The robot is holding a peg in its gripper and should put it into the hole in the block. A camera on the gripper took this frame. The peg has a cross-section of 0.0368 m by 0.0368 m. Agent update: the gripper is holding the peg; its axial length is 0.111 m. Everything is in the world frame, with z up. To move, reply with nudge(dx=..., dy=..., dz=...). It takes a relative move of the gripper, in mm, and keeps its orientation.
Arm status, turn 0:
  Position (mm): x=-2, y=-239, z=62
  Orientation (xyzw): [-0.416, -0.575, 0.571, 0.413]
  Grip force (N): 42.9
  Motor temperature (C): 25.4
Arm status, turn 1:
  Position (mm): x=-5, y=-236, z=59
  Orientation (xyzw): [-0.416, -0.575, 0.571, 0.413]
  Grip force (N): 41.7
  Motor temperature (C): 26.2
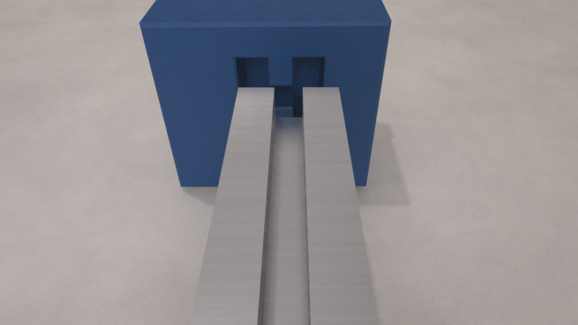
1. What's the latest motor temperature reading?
26.2 C
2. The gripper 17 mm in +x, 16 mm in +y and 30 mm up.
nudge(dx=17, dy=16, dz=30)
